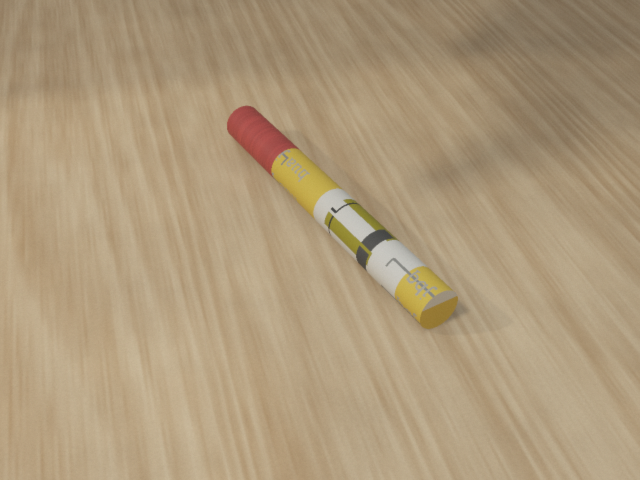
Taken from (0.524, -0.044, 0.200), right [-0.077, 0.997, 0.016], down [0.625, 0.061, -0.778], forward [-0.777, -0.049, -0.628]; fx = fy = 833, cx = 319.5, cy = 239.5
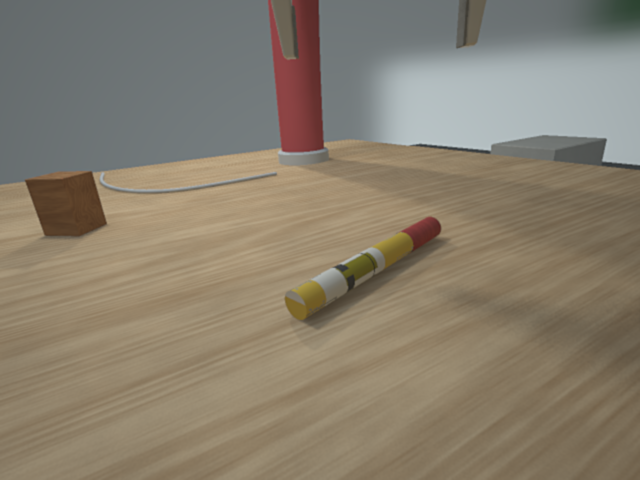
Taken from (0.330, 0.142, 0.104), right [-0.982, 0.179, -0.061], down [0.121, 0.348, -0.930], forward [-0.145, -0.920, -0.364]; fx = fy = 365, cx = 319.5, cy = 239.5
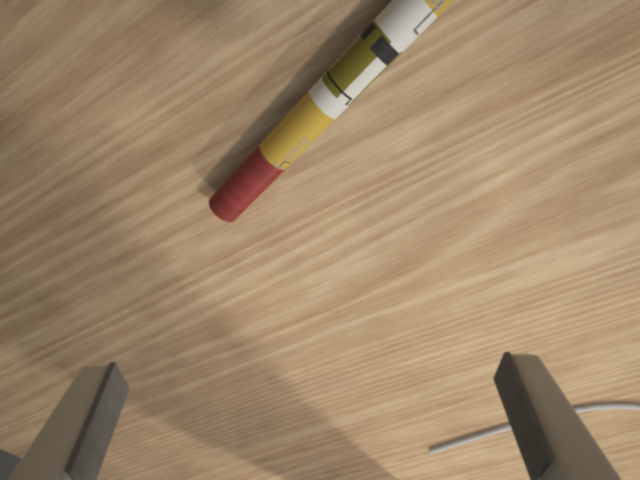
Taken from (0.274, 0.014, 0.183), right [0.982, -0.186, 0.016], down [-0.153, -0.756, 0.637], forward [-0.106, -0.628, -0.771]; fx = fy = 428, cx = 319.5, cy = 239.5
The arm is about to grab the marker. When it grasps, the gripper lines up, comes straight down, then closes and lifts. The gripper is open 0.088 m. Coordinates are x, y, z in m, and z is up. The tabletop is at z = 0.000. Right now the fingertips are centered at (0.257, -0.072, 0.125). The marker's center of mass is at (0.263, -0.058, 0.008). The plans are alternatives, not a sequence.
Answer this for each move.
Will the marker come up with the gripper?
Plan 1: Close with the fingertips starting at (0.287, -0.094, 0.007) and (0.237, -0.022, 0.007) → Yes
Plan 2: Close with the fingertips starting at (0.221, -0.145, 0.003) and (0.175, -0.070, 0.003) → No
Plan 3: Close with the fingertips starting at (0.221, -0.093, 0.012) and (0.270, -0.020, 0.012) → No
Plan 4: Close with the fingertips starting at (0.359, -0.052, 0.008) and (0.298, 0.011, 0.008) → No
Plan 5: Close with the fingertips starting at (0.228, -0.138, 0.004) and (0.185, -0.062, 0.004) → Yes
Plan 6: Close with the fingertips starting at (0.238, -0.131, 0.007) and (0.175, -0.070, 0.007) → Yes
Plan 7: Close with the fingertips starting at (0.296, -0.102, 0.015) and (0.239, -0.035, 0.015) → No
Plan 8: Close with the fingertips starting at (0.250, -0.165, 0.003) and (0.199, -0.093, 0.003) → No
